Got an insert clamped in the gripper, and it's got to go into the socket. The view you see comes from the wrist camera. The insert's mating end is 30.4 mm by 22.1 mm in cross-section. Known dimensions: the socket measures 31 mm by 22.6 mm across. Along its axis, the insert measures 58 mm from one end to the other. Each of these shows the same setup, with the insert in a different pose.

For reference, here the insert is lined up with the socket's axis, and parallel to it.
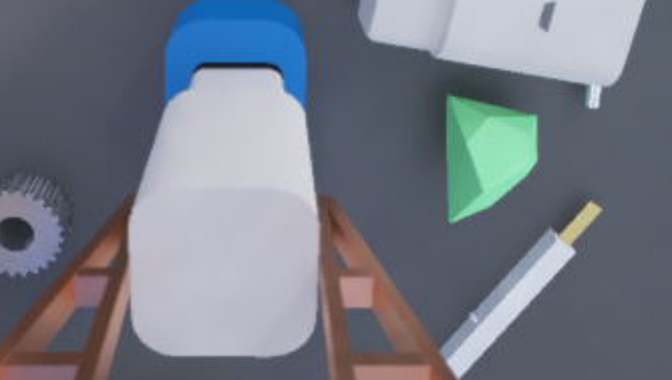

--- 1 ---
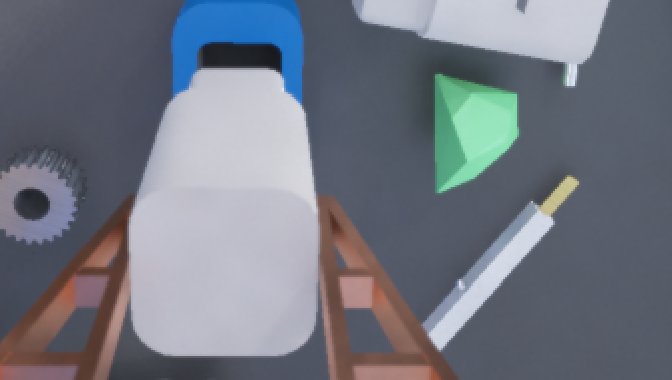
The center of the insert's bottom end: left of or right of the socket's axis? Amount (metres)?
0.0000 m
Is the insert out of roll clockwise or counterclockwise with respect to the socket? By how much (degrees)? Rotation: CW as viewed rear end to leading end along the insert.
0 degrees
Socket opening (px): (239, 97)
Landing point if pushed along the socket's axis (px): (239, 97)

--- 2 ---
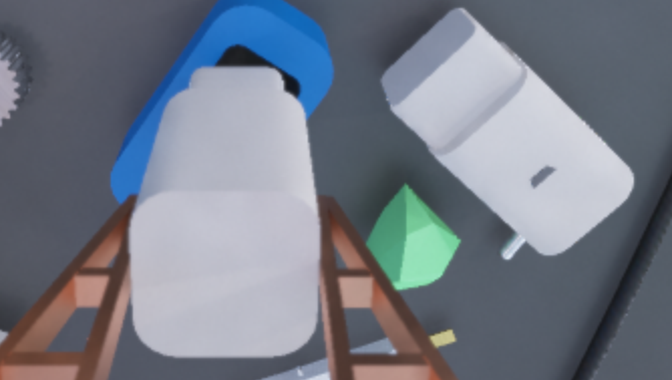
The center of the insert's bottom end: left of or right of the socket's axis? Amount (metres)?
Right, 0.0002 m
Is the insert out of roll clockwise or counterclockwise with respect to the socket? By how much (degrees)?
Counterclockwise, 33 degrees
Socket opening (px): (236, 109)
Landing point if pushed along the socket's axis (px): (237, 108)

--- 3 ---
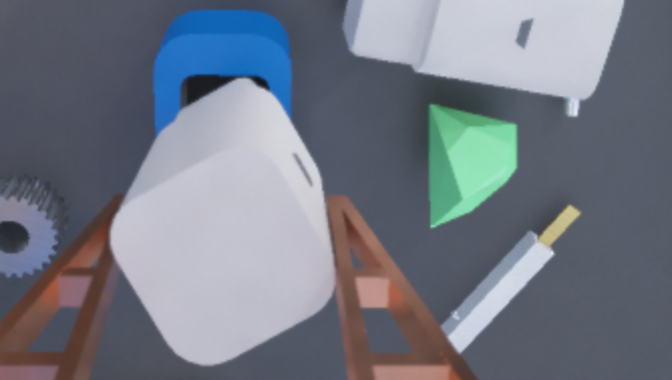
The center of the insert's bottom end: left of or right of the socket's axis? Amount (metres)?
Right, 0.0042 m
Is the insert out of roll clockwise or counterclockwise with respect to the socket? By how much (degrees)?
Counterclockwise, 30 degrees
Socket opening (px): (224, 130)
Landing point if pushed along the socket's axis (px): (241, 131)
